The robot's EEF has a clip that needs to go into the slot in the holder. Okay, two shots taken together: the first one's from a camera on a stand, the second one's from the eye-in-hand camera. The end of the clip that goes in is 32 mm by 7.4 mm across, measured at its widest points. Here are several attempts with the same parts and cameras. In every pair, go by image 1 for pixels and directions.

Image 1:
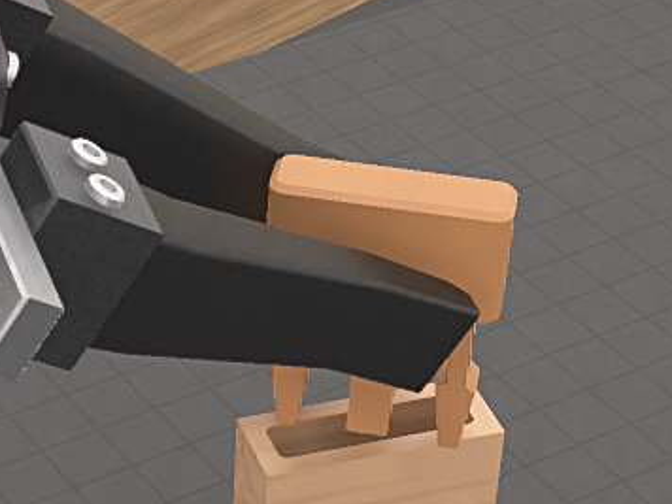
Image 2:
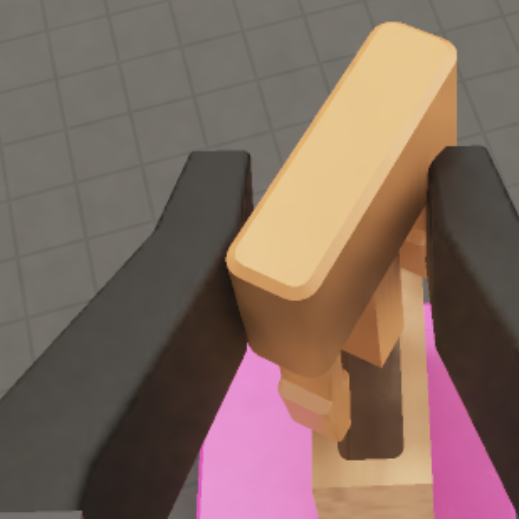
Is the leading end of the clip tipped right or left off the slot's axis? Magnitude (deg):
left, 0.8°
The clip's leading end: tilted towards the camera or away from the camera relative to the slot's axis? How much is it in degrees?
towards, 0.2°
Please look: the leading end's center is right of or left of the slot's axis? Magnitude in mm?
left, 0.2 mm

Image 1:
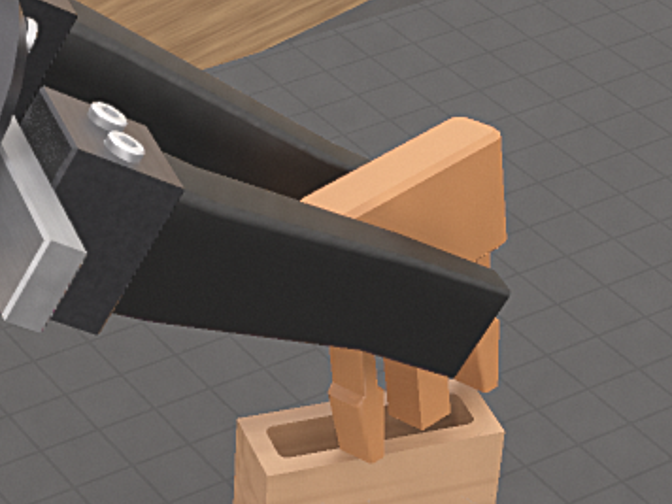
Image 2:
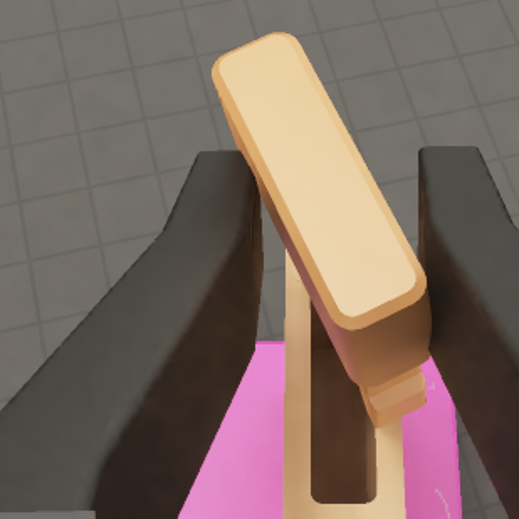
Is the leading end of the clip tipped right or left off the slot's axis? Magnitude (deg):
right, 8.8°
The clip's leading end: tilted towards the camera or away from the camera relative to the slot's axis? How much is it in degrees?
towards, 4.6°
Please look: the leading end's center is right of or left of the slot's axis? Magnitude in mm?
right, 7.6 mm

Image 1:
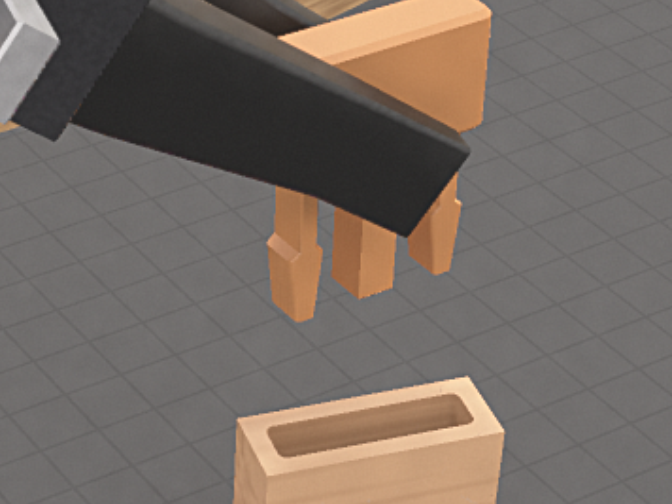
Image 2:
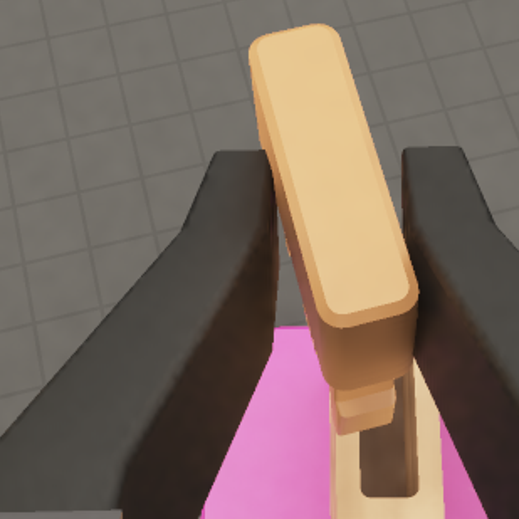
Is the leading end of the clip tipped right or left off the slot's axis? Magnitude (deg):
right, 1.0°
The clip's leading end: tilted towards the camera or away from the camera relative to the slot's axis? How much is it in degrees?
towards, 2.0°
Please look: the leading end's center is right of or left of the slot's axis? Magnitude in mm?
left, 3.1 mm

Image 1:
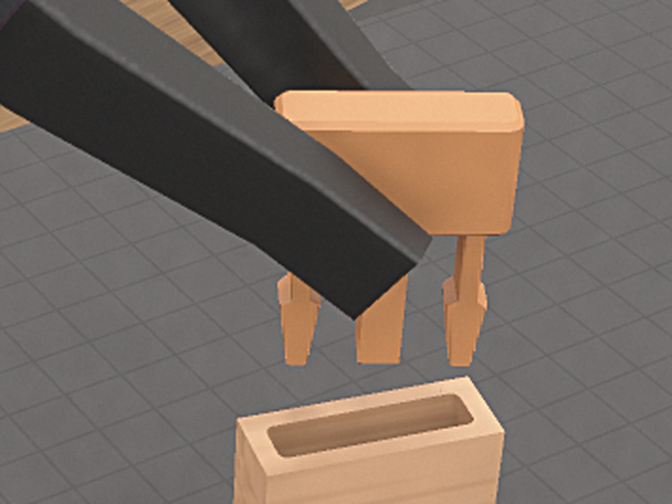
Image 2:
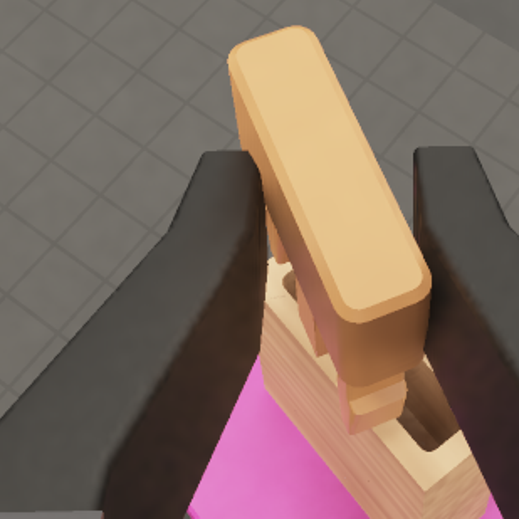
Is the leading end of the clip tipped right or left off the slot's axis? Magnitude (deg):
left, 0.4°
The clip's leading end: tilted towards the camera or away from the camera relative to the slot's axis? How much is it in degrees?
0.0°

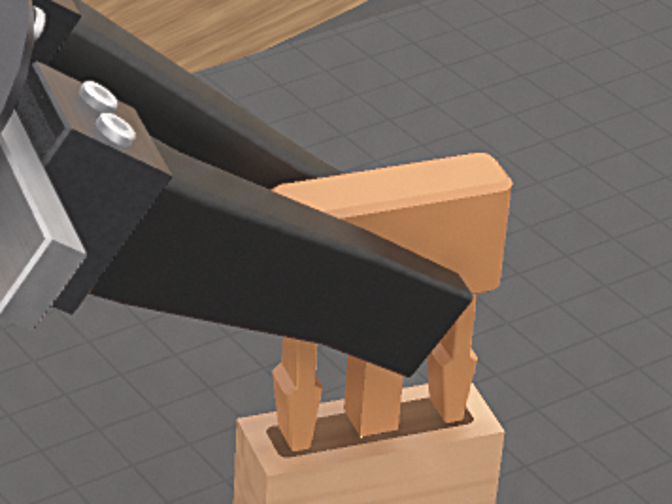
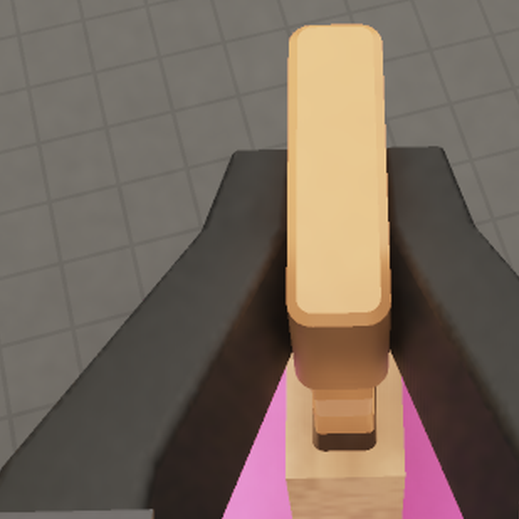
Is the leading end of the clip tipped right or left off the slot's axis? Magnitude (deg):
0.0°
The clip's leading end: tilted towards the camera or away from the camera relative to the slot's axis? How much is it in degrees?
0.0°
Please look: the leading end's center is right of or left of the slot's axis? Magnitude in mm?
0.0 mm

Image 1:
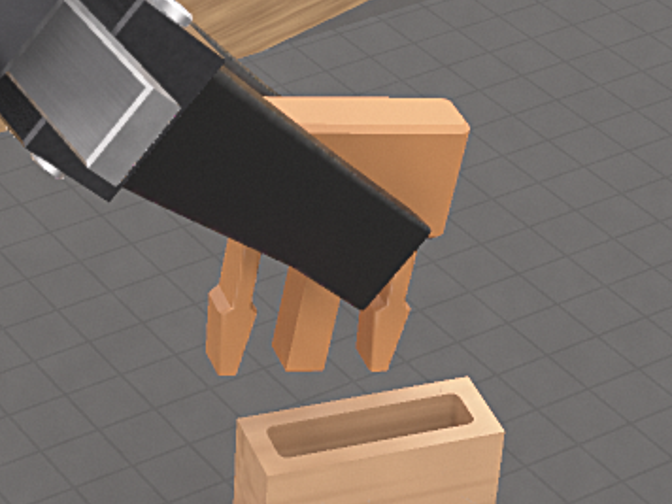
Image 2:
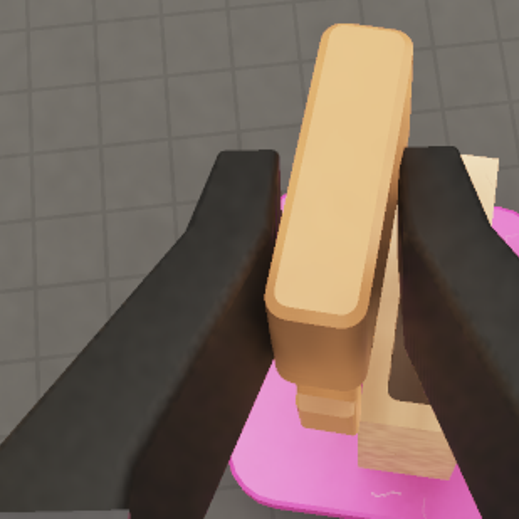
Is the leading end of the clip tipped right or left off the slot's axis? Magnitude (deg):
left, 7.8°
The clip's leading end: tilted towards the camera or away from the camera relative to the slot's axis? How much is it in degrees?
towards, 4.9°
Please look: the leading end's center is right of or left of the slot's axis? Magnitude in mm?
left, 12.3 mm
